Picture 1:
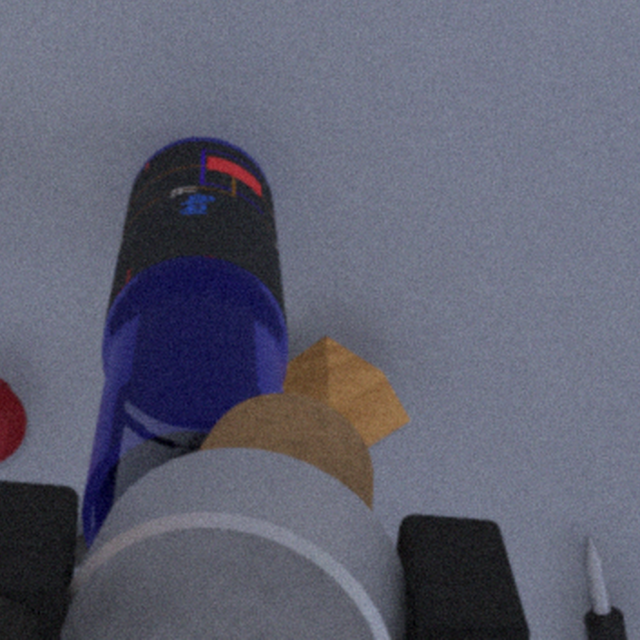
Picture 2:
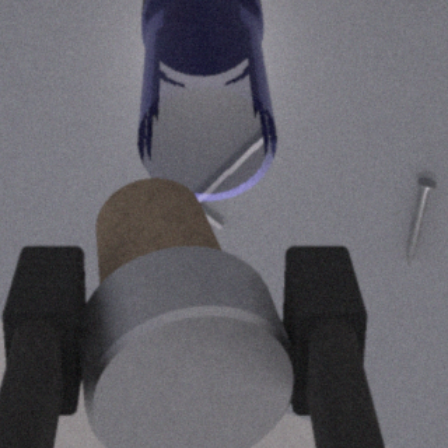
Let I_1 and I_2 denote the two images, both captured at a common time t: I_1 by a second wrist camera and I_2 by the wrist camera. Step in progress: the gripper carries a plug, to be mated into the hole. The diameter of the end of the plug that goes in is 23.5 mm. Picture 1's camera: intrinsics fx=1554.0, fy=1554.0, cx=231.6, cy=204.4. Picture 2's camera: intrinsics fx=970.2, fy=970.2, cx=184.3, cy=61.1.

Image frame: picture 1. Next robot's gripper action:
Swing the plug's back end 10° to the right, pivoting on its tip. Move the plug 12 mm to the left and 11 mm further from the camera. Then guide it straight in.

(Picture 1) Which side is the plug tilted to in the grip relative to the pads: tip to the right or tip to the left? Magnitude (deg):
Right, 10°
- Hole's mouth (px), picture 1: (188, 517)
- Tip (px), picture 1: (287, 474)
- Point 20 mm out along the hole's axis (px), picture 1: (184, 600)
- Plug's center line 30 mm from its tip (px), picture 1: (246, 598)
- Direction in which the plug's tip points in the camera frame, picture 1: [0.17, -0.26, 0.95]
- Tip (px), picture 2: (150, 224)
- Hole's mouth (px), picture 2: (207, 142)
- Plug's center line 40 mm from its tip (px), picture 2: (188, 373)
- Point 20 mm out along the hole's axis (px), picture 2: (209, 199)
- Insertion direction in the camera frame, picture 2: [0.00, -0.43, 0.90]
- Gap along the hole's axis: 10 mm
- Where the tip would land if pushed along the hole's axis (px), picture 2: (151, 194)
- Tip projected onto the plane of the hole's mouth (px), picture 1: (283, 437)
